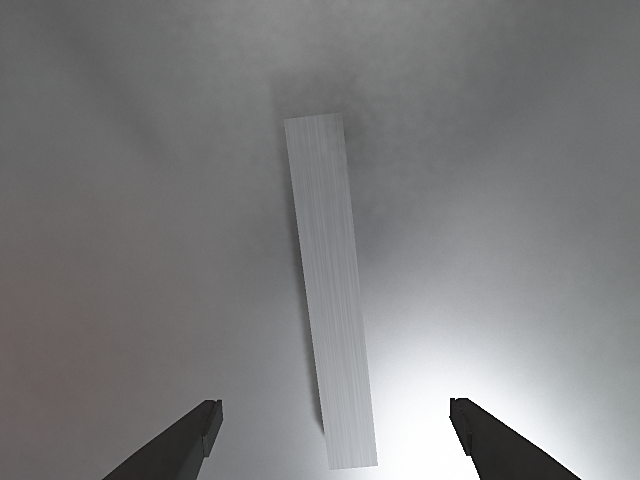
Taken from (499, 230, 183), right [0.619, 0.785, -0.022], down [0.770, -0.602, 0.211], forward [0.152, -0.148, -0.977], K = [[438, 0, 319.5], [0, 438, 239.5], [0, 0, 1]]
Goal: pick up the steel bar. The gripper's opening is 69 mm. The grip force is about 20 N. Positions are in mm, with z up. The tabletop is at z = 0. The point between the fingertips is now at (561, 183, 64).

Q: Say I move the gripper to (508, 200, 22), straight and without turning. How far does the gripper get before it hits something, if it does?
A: All the way

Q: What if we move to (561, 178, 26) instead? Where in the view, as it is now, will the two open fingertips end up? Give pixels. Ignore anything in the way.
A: (236, 359) and (413, 357)

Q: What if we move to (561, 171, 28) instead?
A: (222, 371) and (400, 369)
